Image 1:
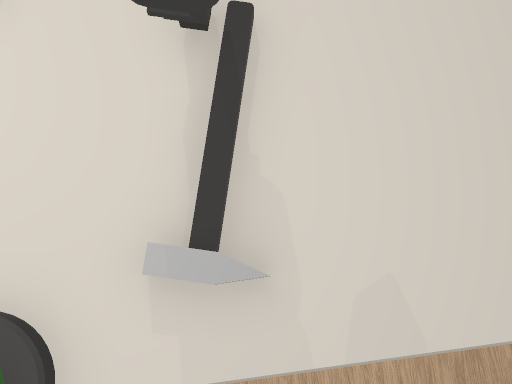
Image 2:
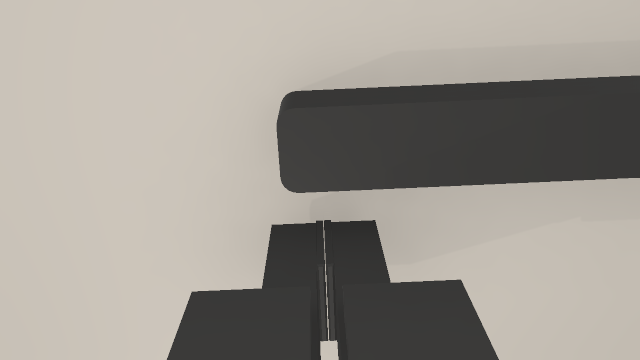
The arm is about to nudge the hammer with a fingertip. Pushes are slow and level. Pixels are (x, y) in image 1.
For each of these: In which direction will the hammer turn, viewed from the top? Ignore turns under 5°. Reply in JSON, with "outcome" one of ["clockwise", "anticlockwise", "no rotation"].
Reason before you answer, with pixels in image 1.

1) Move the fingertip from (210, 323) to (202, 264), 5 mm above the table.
Center of mass: (200, 247)
The line of the push goes through the center of mass.
That leaves almost no lever to turn it.
Answer: {"outcome": "no rotation"}
